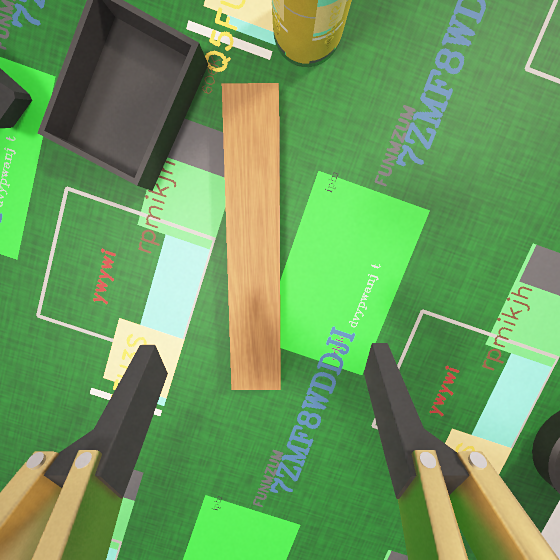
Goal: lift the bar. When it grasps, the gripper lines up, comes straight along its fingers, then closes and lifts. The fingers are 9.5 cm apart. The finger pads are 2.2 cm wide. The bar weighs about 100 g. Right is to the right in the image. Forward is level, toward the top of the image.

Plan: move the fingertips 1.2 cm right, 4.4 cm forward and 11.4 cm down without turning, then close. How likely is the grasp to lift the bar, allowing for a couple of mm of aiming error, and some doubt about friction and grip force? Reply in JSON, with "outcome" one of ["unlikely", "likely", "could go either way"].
{"outcome": "could go either way"}

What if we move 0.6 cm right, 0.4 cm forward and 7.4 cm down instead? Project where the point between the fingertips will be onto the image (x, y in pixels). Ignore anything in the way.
(279, 310)

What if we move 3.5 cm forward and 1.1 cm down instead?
(265, 281)
